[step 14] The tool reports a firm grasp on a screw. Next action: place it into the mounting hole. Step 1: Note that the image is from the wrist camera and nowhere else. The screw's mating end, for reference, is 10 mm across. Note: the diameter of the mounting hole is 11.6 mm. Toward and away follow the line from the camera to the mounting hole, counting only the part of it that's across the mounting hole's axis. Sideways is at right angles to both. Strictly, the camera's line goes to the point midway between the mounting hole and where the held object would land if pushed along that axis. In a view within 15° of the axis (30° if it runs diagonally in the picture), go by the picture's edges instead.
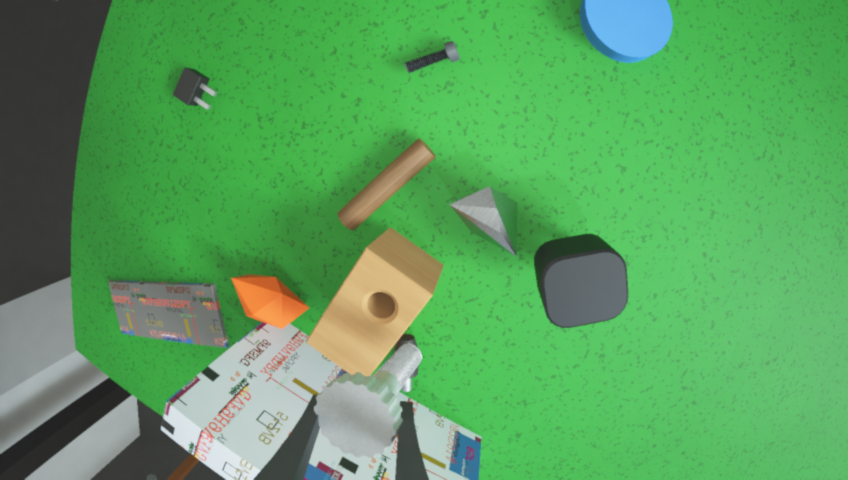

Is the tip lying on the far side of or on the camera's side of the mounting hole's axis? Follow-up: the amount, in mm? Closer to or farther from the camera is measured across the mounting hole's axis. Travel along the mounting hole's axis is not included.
far side, 8.6 mm
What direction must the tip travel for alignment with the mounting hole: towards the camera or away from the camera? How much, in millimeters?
towards, 8.6 mm
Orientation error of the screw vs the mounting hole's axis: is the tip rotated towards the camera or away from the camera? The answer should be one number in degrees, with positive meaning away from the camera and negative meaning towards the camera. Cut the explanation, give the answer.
5
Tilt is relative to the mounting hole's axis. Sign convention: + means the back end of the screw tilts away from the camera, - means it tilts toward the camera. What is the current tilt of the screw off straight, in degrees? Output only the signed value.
-5
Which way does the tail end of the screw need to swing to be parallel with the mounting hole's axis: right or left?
right
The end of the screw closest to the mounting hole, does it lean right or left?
It leans right.
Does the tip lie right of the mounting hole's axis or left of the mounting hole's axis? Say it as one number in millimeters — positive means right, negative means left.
18.9
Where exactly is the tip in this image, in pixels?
(409, 355)
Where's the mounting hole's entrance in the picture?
(379, 307)
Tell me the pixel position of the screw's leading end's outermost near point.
(415, 345)
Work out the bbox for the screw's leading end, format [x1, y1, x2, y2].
[397, 343, 421, 366]
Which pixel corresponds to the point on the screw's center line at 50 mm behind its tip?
(359, 414)
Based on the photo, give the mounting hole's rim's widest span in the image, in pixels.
29 px
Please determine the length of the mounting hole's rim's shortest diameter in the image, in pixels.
26 px
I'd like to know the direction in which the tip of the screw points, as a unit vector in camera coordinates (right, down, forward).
[0.25, -0.08, 0.97]
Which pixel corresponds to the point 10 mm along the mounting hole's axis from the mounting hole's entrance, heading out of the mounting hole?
(373, 316)
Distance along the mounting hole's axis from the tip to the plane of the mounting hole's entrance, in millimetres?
8.4 mm
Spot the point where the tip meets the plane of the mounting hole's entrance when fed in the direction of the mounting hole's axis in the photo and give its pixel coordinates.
(413, 345)
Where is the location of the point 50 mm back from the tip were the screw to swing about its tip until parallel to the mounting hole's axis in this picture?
(377, 437)
